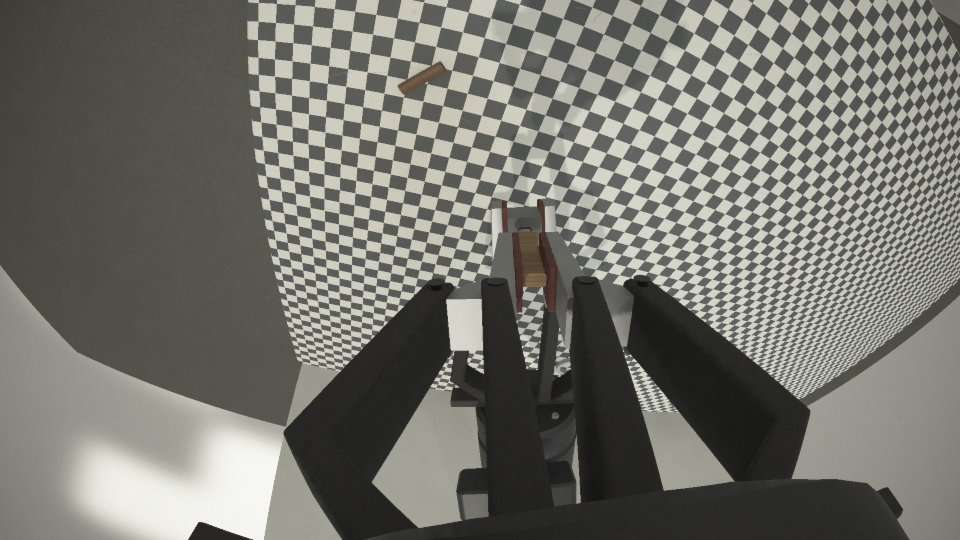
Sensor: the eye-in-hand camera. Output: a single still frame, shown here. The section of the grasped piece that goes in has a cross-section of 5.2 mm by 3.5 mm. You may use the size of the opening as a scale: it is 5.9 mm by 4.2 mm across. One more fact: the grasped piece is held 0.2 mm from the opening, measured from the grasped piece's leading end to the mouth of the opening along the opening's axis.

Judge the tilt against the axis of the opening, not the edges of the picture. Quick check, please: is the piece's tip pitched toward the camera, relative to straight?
No
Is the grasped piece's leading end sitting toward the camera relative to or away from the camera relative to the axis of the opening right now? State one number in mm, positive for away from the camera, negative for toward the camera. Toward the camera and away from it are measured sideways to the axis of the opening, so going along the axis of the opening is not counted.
0.2
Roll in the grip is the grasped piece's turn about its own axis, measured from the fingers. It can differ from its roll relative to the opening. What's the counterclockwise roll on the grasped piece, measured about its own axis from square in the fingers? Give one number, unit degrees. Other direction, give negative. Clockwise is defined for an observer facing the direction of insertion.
0
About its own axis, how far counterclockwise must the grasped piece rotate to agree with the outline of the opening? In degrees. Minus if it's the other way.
2
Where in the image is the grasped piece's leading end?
x=525, y=232
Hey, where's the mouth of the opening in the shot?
x=525, y=232
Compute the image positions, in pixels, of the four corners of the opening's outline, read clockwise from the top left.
x=518, y=228, x=531, y=227, x=531, y=236, x=518, y=236
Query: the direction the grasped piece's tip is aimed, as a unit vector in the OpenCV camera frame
[0.06, -0.33, 0.94]
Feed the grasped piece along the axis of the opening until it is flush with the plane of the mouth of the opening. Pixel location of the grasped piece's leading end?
x=524, y=232
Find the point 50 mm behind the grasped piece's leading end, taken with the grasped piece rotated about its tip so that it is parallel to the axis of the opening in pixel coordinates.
x=532, y=272
